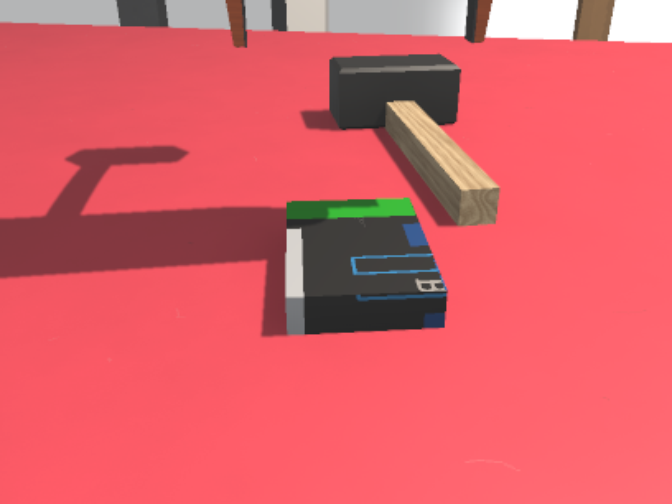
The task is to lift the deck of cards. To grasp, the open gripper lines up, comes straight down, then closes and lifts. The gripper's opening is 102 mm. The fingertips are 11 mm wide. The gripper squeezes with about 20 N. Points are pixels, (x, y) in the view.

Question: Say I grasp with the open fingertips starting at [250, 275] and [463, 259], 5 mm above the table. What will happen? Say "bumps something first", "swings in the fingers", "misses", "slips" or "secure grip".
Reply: secure grip
